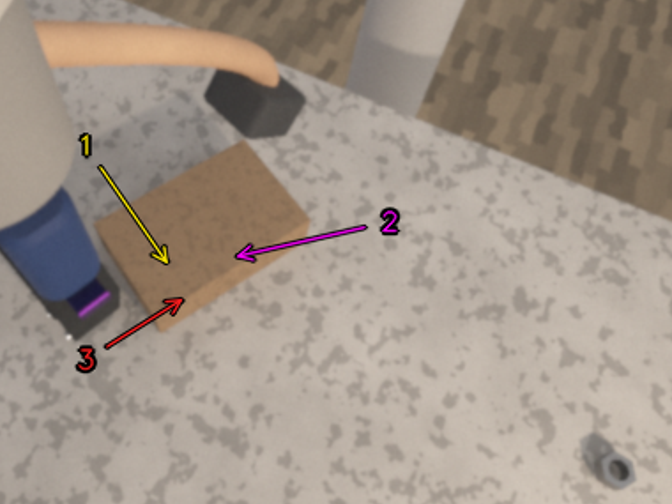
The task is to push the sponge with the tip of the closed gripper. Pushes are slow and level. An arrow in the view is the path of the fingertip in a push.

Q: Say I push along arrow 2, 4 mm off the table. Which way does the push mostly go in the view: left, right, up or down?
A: left

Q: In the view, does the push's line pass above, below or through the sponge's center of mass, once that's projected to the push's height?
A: Below it

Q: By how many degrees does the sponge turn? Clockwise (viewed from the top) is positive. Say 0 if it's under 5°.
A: 13
